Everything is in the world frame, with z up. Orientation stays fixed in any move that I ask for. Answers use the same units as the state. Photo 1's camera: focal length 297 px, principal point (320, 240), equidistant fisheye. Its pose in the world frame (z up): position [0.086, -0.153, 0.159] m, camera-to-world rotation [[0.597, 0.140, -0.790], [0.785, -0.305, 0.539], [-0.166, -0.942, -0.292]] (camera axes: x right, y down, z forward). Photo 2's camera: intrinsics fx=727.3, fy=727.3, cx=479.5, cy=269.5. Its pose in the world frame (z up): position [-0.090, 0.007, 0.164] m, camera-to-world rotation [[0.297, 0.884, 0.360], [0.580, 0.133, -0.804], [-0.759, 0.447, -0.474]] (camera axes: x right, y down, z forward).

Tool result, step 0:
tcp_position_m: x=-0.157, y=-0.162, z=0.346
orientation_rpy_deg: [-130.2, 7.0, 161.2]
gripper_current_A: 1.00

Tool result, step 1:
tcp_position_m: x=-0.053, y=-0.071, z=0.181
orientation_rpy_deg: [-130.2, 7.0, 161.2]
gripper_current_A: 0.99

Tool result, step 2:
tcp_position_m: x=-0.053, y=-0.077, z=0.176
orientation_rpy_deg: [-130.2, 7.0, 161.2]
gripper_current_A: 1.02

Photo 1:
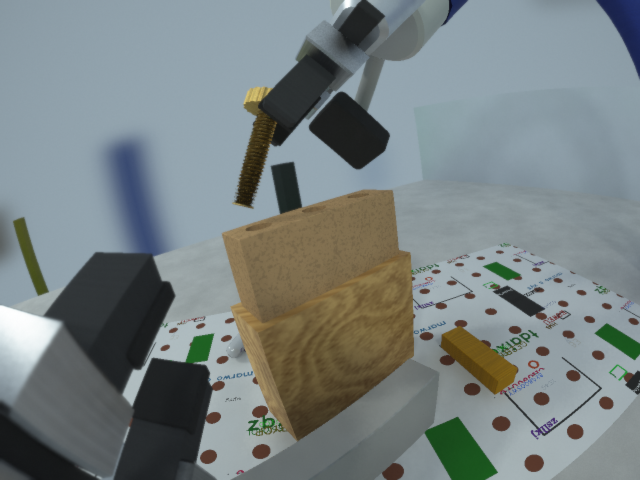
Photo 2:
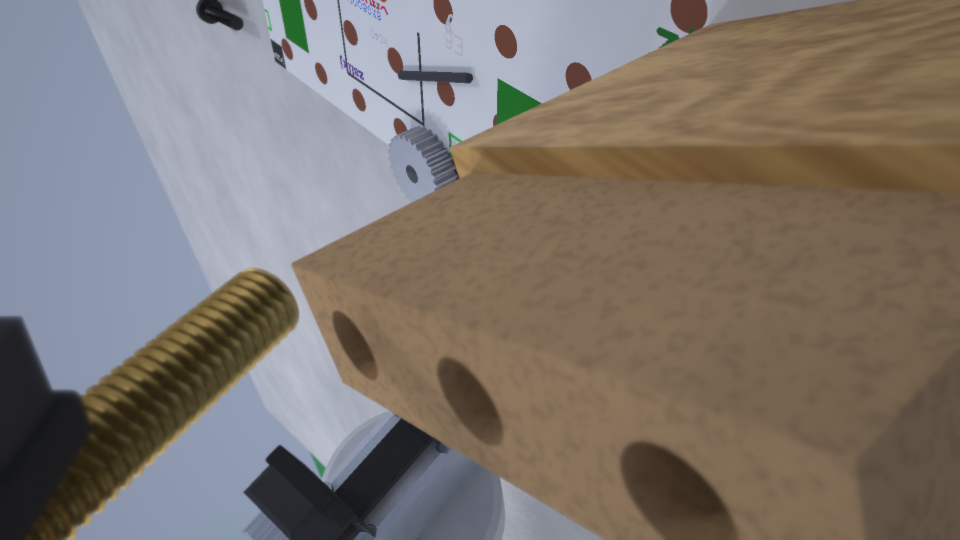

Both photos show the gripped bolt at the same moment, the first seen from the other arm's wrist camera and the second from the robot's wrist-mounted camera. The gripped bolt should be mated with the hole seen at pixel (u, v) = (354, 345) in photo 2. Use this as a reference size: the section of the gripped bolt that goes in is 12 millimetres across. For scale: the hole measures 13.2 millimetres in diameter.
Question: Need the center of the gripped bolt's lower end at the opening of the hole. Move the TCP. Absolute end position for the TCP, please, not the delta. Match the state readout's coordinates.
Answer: x=-0.039, y=-0.077, z=0.166
